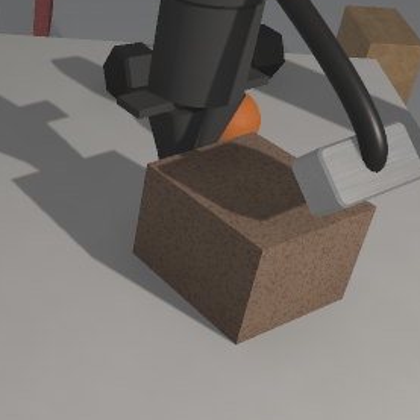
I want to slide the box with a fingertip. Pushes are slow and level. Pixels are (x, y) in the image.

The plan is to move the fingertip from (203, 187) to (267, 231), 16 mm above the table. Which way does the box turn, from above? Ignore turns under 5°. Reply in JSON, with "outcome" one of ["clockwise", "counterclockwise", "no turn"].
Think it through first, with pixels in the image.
In the image, it goes mostly right.
The center of mass is at (245, 231). Projected to the push's height, it's at (238, 256).
The push's line passes above the center of mass.
Pushing right, above the center of mass, turns it clockwise.
Answer: {"outcome": "clockwise"}
